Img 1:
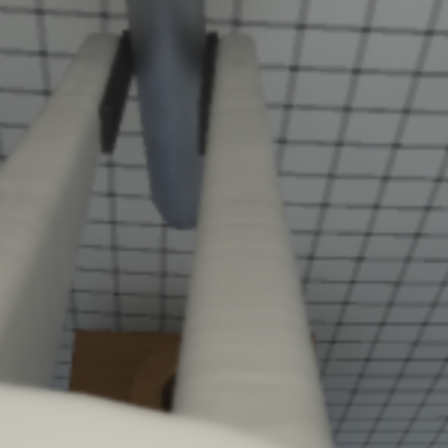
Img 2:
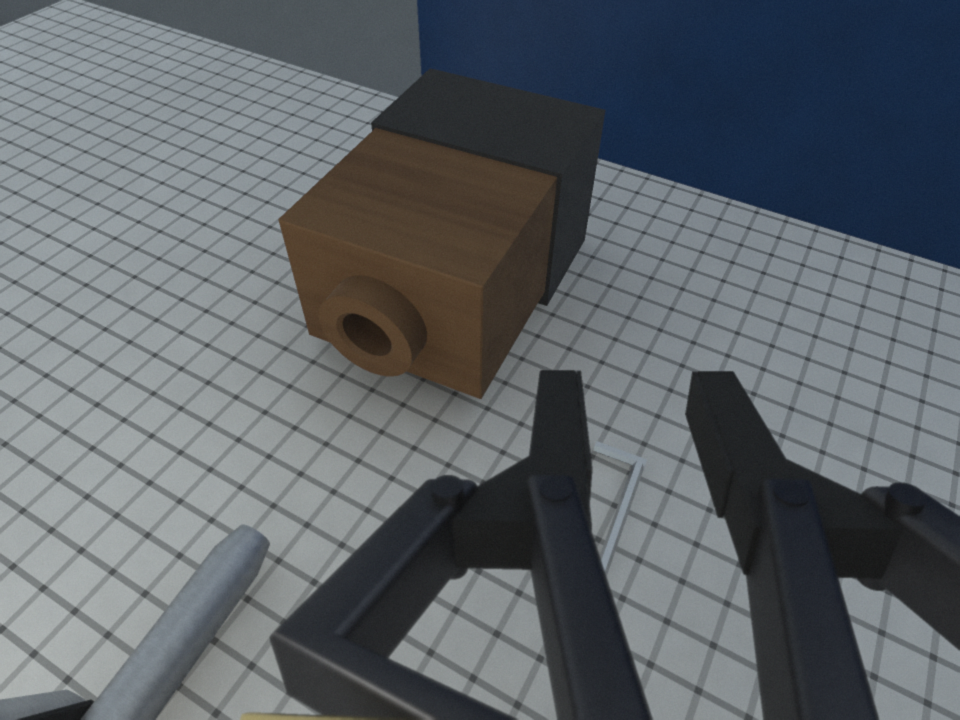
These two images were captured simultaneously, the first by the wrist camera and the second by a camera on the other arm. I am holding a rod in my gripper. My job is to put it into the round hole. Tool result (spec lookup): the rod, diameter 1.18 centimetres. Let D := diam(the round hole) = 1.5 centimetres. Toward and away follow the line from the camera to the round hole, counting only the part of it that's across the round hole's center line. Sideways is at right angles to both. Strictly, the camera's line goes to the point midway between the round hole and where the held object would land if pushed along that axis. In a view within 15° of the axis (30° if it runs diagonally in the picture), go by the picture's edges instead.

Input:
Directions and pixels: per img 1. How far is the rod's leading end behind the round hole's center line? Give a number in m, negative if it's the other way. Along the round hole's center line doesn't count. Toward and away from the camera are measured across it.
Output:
0.0160

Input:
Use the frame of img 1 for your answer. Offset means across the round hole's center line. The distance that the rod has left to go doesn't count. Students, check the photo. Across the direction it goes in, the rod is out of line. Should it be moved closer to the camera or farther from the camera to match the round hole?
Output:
Closer

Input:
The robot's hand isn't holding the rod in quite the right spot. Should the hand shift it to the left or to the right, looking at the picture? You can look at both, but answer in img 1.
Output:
It should shift it to the left.

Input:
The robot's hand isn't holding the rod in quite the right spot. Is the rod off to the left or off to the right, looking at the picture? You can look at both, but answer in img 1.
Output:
It's off to the right.

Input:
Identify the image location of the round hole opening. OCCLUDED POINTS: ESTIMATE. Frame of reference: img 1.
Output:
[193, 395]

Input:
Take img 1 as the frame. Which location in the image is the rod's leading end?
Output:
[184, 212]

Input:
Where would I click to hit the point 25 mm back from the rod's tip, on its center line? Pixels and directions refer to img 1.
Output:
[177, 135]

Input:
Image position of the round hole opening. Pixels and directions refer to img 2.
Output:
[364, 338]

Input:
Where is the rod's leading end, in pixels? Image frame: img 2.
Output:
[255, 535]

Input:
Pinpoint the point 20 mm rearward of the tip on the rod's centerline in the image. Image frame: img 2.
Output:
[198, 611]

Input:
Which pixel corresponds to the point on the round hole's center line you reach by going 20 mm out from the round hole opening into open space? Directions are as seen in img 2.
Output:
[322, 392]

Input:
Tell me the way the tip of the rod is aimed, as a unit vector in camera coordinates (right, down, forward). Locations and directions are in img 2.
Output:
[0.42, -0.68, 0.59]

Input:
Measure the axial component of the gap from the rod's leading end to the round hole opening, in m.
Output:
0.0532

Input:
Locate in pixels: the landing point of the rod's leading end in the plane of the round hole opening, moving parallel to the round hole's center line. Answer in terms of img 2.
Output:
[372, 377]

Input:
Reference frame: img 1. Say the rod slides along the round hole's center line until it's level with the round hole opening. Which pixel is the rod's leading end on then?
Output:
[195, 332]
